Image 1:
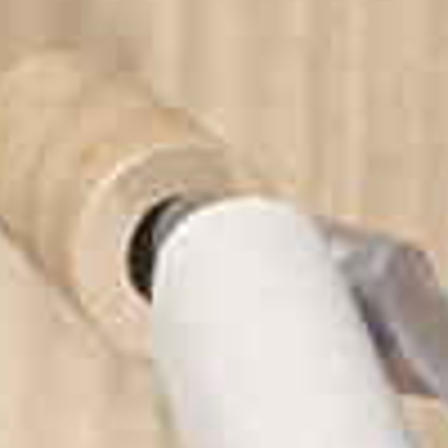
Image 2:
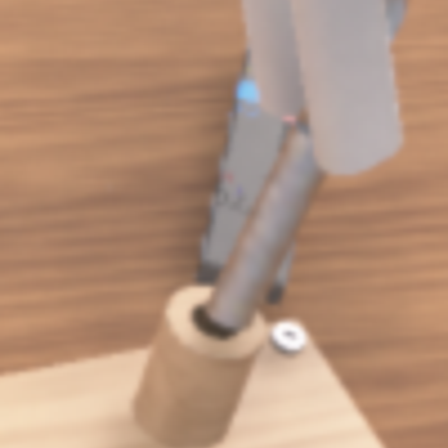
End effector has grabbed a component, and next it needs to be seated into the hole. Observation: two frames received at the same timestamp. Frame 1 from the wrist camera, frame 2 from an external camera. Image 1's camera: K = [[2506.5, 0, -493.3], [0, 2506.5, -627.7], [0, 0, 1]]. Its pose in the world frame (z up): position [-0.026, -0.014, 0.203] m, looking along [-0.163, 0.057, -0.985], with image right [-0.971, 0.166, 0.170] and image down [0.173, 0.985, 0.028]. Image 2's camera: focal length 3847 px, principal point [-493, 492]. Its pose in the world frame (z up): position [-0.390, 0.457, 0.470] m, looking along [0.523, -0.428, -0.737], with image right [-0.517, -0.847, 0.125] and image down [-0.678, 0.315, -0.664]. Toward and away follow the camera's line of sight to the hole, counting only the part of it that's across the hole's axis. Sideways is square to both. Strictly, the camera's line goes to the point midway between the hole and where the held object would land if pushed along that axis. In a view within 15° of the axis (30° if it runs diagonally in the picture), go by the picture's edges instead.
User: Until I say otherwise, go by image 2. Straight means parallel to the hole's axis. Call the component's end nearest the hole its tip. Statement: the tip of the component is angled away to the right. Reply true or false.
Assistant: false

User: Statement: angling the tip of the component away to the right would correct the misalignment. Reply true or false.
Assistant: true

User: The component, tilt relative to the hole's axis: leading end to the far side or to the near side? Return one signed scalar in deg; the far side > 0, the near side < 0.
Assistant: -18

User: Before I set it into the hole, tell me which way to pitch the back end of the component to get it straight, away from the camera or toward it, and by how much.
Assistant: Toward the camera by 18°

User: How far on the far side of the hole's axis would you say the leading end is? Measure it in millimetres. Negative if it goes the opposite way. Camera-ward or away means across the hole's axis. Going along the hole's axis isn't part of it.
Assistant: -0.4
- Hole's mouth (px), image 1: [183, 254]
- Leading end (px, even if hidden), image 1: [207, 248]
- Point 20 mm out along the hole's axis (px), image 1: [313, 366]
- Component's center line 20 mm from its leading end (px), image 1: [288, 276]
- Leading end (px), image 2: [226, 319]
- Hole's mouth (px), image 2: [216, 320]
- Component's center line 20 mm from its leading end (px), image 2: [275, 219]
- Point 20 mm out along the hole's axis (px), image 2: [248, 235]
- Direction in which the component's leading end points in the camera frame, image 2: [-0.31, 0.80, 0.51]
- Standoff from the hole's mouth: 1.2 mm
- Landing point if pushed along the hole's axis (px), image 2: [224, 324]
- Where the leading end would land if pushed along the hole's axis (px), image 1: [200, 242]

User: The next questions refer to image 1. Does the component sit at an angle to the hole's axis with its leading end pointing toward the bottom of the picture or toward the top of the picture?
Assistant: Down
